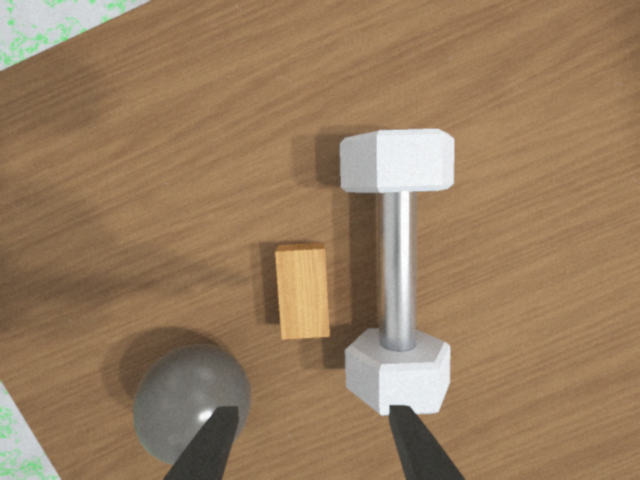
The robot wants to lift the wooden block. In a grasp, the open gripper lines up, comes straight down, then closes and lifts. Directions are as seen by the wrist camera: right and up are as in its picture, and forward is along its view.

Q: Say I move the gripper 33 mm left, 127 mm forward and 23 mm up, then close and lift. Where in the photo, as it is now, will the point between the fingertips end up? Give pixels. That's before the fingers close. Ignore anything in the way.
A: (268, 294)

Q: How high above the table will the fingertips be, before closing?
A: 10 mm

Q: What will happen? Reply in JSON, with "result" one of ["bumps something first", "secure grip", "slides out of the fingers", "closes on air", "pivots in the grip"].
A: {"result": "bumps something first"}

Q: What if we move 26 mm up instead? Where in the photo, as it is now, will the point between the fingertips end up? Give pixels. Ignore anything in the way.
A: (313, 339)

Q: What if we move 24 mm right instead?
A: (381, 412)

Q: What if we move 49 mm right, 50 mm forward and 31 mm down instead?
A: (417, 429)

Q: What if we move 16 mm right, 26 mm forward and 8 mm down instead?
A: (352, 402)
